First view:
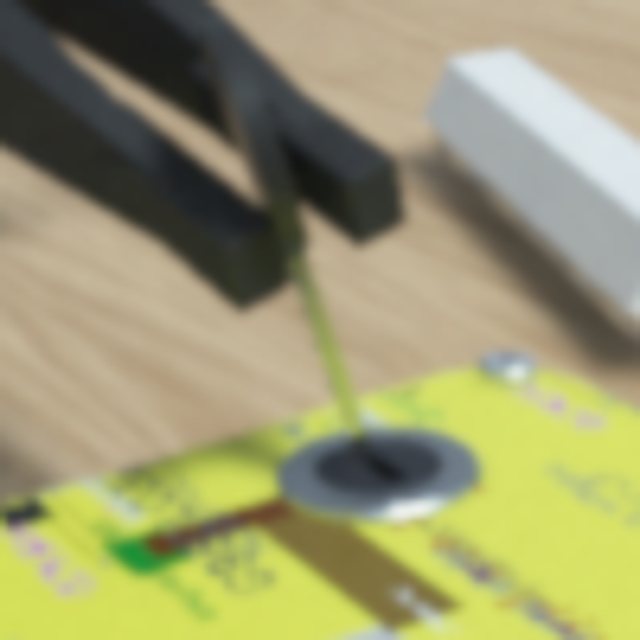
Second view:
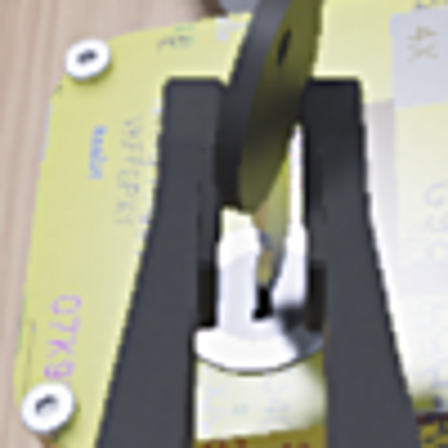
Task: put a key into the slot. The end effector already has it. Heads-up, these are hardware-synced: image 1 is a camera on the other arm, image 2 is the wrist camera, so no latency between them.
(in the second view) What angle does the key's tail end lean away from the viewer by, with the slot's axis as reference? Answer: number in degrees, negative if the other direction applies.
-8
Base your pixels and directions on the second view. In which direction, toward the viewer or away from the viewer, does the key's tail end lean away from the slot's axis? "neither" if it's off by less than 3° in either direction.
toward
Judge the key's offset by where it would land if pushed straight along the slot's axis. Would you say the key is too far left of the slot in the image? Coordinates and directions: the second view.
No
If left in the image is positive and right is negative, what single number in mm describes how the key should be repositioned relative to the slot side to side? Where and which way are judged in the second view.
+1 mm
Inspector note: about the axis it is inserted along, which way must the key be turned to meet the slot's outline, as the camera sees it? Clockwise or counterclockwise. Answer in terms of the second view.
counterclockwise
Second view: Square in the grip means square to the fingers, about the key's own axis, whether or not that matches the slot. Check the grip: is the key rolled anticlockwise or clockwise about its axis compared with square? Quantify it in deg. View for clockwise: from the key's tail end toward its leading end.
clockwise, 20°
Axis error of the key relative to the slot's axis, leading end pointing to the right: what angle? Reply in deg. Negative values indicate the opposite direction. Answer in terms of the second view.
-12
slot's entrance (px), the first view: (378, 466)
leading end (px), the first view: (360, 443)
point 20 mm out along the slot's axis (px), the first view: (365, 283)
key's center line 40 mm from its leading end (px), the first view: (239, 95)
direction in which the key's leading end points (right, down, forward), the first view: [0.32, 0.93, 0.20]
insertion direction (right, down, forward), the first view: [0.08, 0.98, 0.15]
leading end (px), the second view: (271, 281)
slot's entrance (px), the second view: (263, 293)
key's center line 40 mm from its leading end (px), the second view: (269, 62)
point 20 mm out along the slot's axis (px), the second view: (218, 187)
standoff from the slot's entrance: 3 mm
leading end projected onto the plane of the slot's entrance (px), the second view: (276, 295)
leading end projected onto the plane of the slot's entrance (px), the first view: (362, 468)
